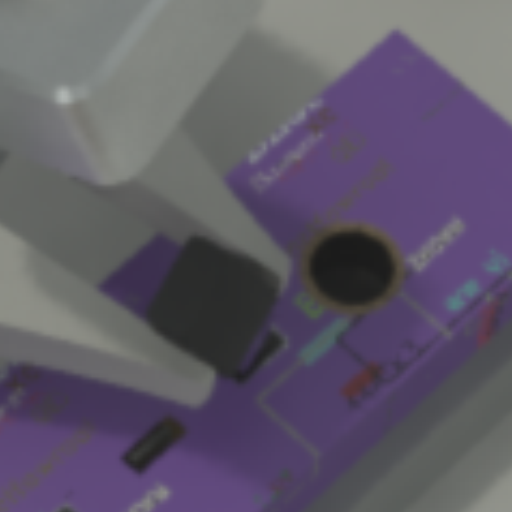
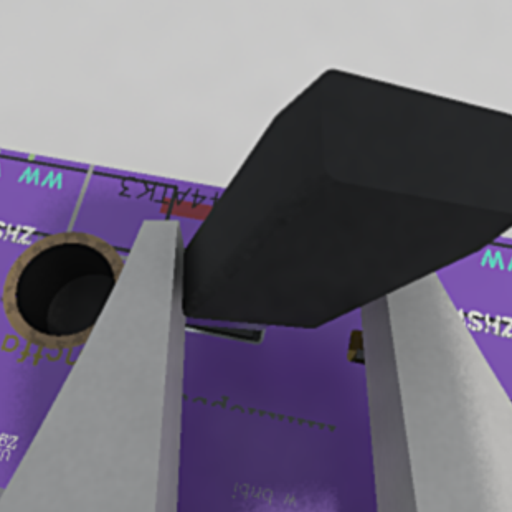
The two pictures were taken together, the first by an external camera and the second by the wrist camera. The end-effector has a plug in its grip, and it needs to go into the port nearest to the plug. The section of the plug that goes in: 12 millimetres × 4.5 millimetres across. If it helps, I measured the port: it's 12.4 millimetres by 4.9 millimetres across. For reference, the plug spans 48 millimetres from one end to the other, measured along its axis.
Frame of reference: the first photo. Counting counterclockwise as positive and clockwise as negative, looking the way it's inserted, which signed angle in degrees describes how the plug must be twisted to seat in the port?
-12°
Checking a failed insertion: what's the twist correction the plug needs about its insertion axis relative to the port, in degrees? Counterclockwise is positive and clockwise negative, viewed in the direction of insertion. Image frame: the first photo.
-12°
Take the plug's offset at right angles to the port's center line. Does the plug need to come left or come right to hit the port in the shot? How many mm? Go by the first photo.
Right, 0.9 mm
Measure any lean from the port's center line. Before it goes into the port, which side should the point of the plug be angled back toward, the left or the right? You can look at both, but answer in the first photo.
It should be angled back toward the left.
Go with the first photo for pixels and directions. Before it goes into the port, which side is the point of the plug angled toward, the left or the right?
It's angled toward the right.
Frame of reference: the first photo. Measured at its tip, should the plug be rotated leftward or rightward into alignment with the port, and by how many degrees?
Leftward, 13°
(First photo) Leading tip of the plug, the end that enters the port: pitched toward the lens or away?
Away
